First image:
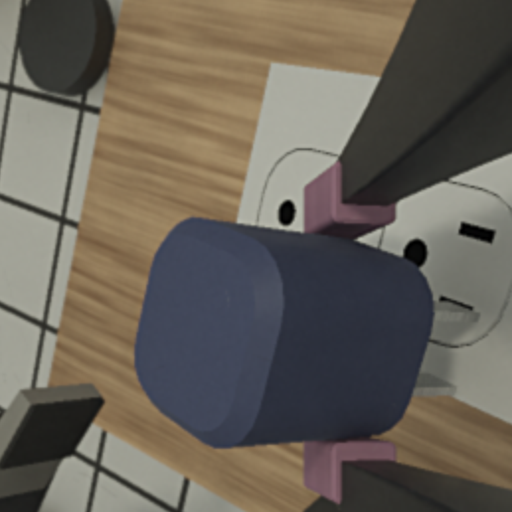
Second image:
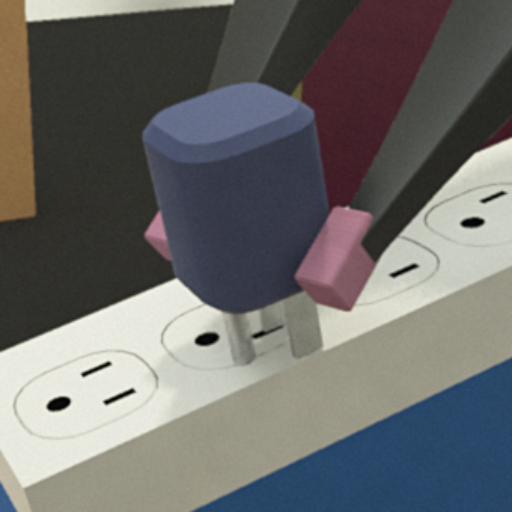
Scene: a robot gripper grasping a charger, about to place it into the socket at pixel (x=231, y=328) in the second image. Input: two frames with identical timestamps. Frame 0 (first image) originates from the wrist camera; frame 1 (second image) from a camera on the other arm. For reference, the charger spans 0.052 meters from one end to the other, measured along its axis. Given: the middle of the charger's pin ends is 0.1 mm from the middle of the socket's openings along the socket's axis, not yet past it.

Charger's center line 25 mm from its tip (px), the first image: (329, 335)
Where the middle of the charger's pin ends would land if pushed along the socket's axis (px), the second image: (270, 349)
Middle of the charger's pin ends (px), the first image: (430, 338)
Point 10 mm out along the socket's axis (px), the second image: (222, 288)
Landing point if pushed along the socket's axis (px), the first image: (431, 338)
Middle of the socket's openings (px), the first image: (441, 262)
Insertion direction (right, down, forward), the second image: [0.22, 0.86, 0.46]
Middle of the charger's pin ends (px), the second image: (270, 348)

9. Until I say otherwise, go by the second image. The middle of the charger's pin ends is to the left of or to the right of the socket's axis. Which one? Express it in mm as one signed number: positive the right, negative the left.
7

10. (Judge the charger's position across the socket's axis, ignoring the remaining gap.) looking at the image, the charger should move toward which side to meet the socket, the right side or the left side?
the left side

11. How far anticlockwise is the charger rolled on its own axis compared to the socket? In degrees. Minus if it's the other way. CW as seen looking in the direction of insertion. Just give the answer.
-1

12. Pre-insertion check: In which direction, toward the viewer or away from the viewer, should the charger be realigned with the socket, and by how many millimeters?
Away from the viewer, 11 mm

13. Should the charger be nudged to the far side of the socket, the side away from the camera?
Yes

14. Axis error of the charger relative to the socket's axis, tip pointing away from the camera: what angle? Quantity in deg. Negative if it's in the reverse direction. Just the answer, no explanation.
0

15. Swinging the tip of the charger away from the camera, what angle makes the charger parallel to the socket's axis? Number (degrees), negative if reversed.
0
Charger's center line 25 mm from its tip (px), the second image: (249, 241)

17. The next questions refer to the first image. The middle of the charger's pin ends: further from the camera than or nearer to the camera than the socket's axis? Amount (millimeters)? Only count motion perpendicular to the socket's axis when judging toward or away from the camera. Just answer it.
Further, 1 mm

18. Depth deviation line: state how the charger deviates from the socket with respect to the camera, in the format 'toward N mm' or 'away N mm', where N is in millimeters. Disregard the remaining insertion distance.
away 1 mm
